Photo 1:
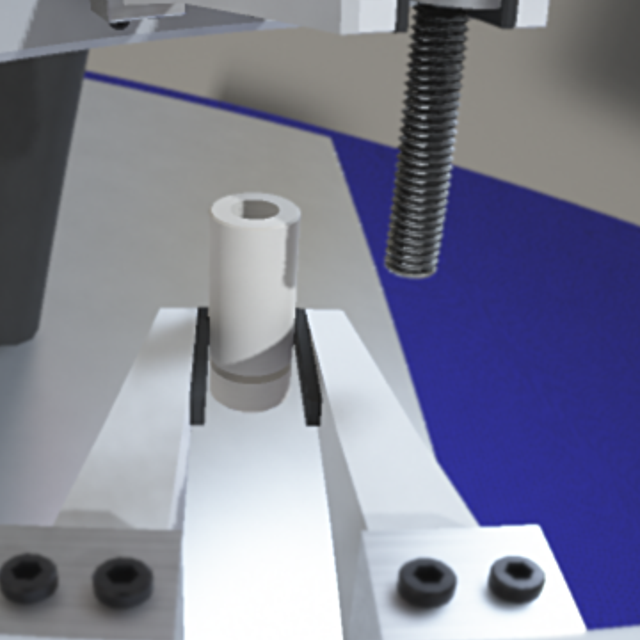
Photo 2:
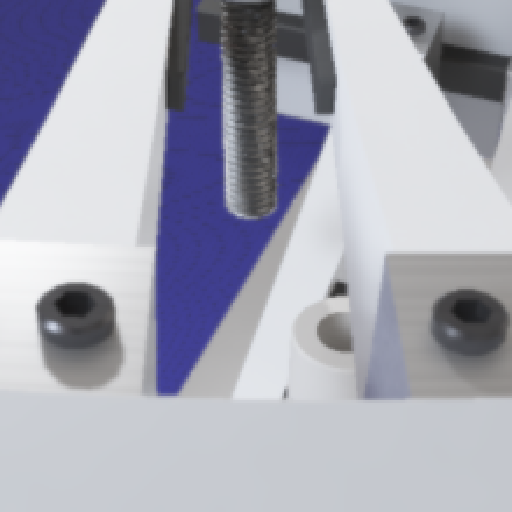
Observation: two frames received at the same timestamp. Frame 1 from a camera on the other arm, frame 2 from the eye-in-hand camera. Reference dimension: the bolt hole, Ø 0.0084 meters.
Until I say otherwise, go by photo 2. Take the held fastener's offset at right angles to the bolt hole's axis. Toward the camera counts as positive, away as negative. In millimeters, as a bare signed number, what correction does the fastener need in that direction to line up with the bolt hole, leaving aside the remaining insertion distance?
27.2

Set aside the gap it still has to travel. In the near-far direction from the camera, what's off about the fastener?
It's too far from the camera.
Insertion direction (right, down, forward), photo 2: [-0.02, 0.88, 0.48]
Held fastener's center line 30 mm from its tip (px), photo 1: (435, 66)
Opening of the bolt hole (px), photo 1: (254, 209)
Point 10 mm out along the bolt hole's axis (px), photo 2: (352, 276)
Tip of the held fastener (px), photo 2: (251, 204)
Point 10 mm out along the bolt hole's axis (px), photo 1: (256, 153)

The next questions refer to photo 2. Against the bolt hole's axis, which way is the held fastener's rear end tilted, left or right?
Left

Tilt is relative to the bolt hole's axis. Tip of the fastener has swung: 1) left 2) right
2
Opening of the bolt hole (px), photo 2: (346, 331)
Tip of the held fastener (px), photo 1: (410, 267)
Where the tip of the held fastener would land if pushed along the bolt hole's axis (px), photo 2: (251, 208)

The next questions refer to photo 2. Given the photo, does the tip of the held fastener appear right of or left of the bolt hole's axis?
Left

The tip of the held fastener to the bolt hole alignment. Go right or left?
Right
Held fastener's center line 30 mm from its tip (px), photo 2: (249, 36)
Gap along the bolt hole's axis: 0.7 mm
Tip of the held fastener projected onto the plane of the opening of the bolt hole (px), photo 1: (409, 271)

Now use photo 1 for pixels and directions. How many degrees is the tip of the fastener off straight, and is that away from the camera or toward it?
2°, toward the camera

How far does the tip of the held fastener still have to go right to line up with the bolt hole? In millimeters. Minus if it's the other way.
-24.9

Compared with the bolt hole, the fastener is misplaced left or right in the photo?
Right
